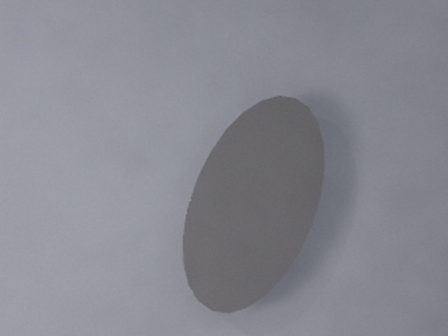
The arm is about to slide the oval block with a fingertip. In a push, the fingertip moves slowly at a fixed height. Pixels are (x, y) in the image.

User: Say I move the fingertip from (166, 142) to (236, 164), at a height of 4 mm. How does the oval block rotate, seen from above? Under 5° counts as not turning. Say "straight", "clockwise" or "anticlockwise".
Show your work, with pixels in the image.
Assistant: In the image, it goes mostly right.
The center of mass is at (252, 203).
The push's line passes above the center of mass.
Pushing right, above the center of mass, turns it clockwise.
Answer: clockwise
